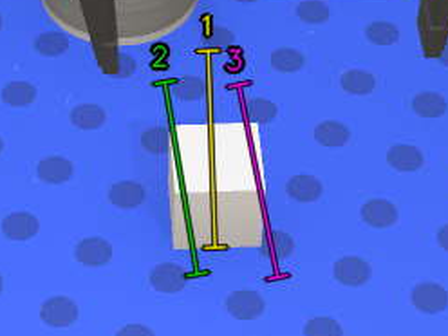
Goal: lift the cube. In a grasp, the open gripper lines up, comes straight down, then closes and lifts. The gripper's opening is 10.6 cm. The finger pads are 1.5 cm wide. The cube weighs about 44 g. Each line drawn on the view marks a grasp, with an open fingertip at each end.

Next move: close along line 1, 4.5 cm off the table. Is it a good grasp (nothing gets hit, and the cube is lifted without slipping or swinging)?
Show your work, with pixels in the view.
Open fingertips: (208, 50) and (215, 247)
Way in: clear.
Between the pads: nothing. They close 0.8 cm short of it.
Answer: No.
